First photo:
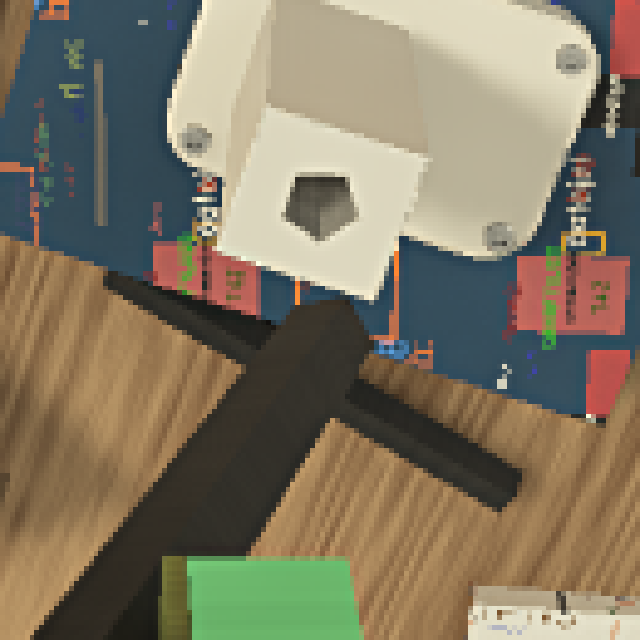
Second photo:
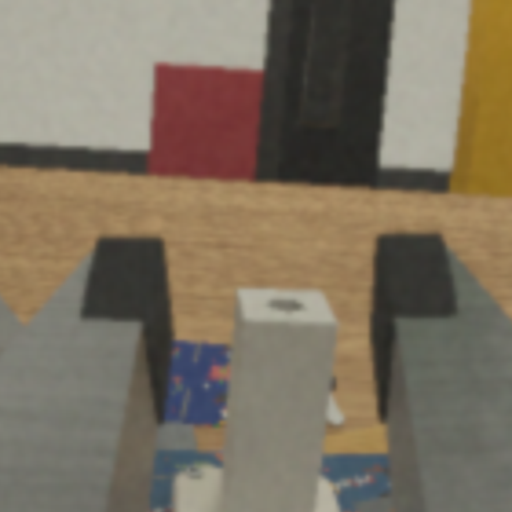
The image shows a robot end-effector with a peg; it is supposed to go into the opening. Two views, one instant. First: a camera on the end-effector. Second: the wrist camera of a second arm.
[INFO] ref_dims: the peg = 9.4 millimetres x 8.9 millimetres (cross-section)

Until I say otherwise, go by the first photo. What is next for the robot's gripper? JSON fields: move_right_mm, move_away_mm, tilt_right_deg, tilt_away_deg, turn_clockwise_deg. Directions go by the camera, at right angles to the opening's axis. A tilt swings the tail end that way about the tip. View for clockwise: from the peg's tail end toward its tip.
{"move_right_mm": -0.8, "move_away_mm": 3.5, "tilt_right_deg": 12, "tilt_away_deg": 9, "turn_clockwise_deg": 15}
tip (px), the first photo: (329, 336)
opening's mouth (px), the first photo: (321, 206)
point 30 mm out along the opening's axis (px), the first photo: (322, 309)
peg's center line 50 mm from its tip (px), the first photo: (199, 524)
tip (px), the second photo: (317, 124)
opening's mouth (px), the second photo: (285, 304)
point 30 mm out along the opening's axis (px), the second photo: (296, 182)
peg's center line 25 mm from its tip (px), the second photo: (330, 18)
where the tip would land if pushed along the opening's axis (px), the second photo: (299, 304)
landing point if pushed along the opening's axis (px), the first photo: (326, 181)
